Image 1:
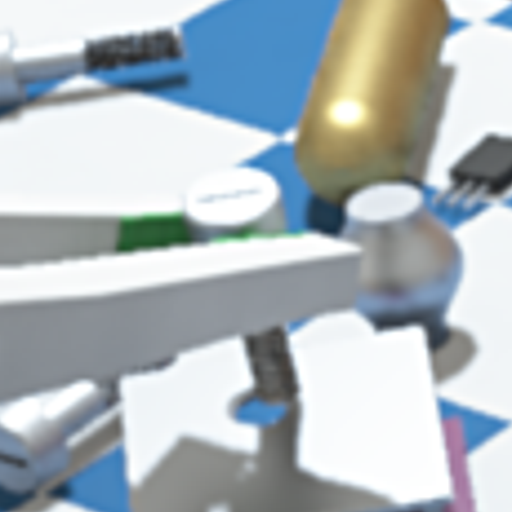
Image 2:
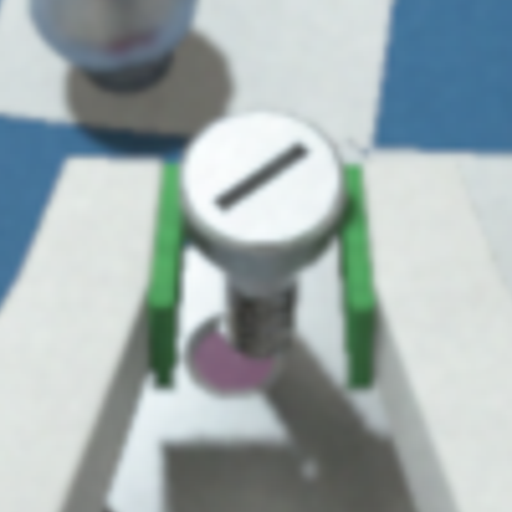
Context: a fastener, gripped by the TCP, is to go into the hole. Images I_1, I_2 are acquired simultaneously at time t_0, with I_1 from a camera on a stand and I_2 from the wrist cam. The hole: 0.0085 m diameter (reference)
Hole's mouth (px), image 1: [258, 405]
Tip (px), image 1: [279, 392]
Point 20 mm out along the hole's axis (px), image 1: [233, 310]
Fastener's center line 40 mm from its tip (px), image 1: [230, 197]
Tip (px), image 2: [259, 330]
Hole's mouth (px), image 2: [233, 355]
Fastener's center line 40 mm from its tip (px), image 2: [262, 178]
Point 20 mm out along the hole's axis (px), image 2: [231, 290]
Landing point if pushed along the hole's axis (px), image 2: [259, 336]
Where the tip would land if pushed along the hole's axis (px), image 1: [281, 401]
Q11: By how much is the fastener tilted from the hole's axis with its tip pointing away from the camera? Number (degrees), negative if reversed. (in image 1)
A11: 0
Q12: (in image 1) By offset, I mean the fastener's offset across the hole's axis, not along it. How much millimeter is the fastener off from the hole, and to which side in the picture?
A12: 3.7 mm to the right
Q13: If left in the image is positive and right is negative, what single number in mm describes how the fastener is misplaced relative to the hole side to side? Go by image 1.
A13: -3.7 mm
